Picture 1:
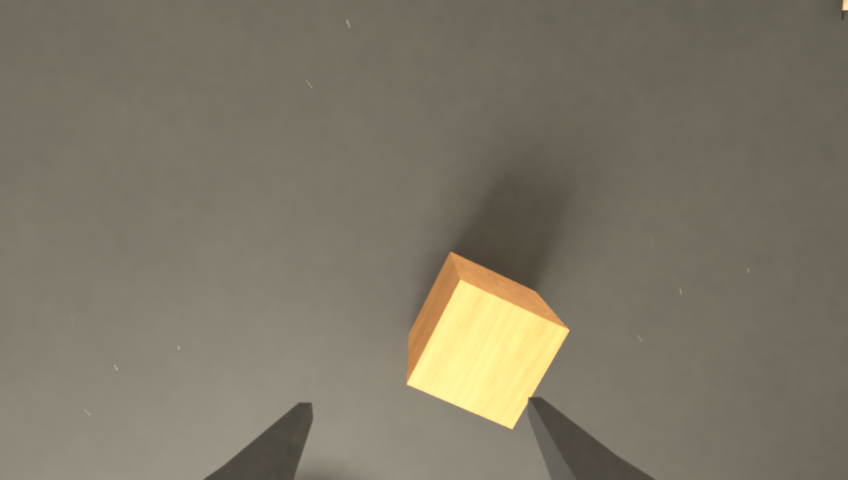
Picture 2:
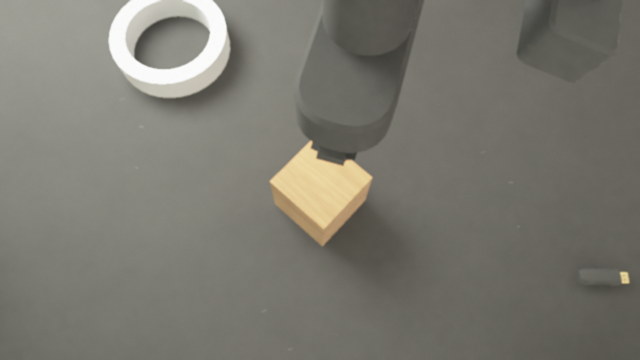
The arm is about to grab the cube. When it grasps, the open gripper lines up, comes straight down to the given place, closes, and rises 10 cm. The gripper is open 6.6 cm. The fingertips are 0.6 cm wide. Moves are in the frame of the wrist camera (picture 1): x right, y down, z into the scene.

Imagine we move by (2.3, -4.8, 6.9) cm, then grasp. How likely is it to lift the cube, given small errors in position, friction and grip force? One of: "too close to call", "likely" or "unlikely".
unlikely

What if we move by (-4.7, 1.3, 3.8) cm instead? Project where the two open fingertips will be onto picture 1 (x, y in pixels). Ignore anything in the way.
(220, 404) and (386, 400)

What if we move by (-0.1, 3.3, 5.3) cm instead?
(343, 435) and (495, 432)

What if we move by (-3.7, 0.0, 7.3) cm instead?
(275, 348) and (412, 345)

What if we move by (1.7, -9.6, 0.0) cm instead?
(366, 96) and (581, 93)
